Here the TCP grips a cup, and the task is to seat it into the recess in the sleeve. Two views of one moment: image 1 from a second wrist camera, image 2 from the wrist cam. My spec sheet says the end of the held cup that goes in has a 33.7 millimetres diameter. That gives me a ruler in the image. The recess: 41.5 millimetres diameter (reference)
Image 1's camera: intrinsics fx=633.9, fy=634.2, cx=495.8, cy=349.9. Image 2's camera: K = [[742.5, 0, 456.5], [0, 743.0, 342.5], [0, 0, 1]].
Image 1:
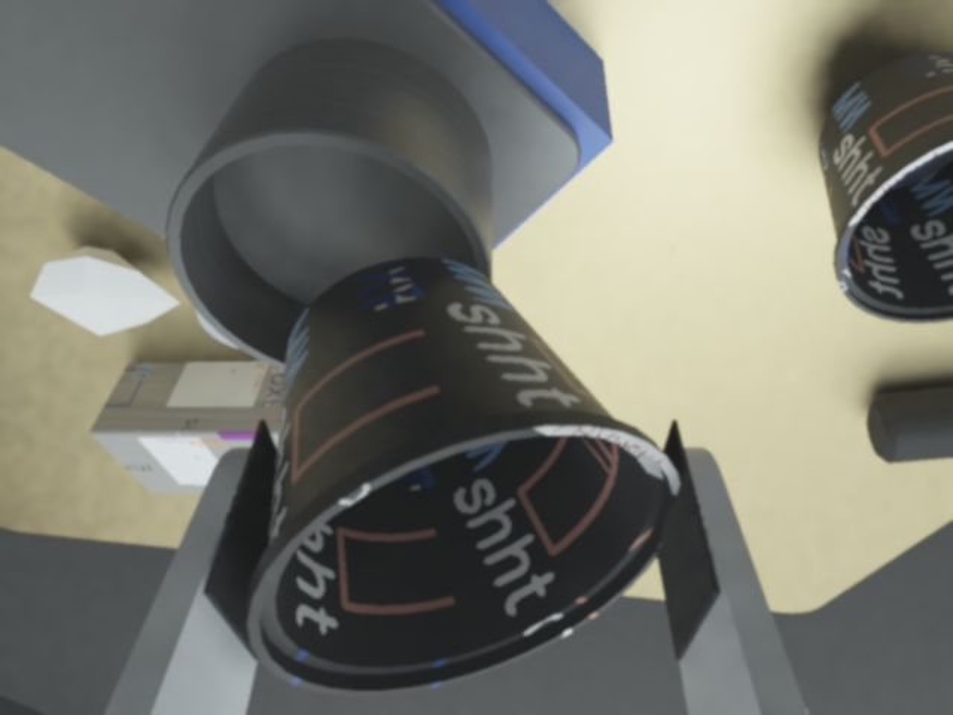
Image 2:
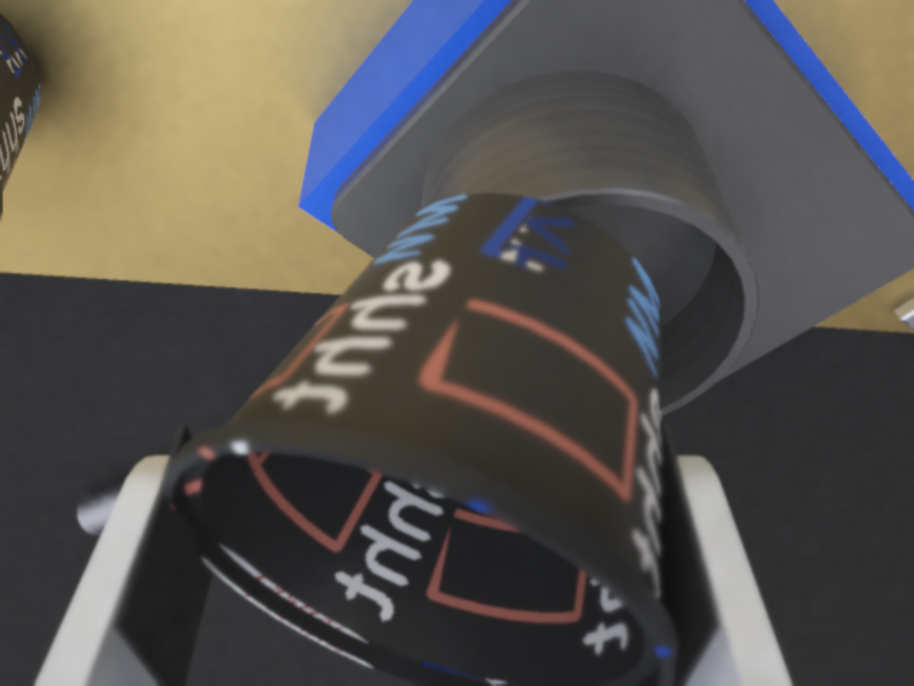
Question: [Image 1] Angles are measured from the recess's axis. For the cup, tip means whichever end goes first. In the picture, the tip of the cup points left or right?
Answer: left
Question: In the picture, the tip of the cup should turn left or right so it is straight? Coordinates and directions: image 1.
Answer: right
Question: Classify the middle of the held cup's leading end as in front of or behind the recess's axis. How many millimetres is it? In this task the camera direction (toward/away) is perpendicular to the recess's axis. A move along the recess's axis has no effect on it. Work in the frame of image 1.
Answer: behind, 6.5 mm
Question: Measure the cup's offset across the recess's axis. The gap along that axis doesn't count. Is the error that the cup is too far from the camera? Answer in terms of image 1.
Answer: Yes
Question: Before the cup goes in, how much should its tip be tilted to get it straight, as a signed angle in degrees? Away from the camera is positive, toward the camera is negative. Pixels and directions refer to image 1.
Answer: -9°
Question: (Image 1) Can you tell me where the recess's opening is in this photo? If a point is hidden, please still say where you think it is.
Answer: (333, 280)
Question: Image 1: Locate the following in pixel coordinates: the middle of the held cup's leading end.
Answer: (405, 355)
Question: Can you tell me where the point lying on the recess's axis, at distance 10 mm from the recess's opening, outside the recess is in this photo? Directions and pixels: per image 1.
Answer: (320, 328)
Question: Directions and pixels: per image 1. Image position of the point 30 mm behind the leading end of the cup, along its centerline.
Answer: (463, 523)
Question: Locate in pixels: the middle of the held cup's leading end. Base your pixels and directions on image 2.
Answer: (517, 309)
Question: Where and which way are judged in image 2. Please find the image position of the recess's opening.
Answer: (584, 333)
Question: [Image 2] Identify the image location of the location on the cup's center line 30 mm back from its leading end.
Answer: (431, 529)
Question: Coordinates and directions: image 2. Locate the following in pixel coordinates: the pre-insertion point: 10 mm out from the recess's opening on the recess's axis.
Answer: (594, 390)
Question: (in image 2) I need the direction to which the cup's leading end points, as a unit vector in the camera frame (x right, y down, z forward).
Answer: [0.32, -0.72, 0.62]
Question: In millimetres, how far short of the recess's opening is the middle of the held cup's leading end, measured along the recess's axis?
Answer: 5.6 mm
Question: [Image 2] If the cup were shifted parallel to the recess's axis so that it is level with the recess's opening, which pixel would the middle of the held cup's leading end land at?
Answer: (514, 279)
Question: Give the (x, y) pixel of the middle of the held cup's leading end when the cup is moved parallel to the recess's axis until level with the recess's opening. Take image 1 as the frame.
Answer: (409, 329)
